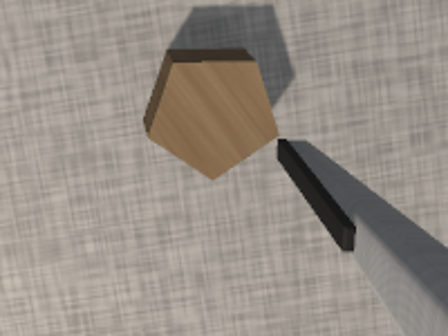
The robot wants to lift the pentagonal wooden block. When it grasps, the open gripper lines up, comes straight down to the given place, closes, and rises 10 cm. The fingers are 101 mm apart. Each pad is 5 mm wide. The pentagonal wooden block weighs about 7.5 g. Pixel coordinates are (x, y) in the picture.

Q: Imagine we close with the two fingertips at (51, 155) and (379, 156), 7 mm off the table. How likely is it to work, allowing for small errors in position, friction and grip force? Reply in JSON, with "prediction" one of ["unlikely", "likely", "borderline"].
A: {"prediction": "unlikely"}
